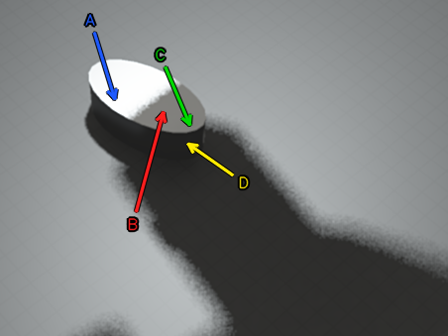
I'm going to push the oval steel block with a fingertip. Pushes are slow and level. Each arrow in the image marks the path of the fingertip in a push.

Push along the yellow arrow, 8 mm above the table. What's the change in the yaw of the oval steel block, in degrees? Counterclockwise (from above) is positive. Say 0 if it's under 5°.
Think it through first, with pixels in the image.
The push goes from (232, 174) to (188, 144).
In the image, it goes mostly left.
The center of mass is at (146, 109). Projected to the push's height, it's at (146, 115).
The push's line passes through the center of mass.
Pushing left, through the center of mass, slides it with almost no turn.
Answer: 0
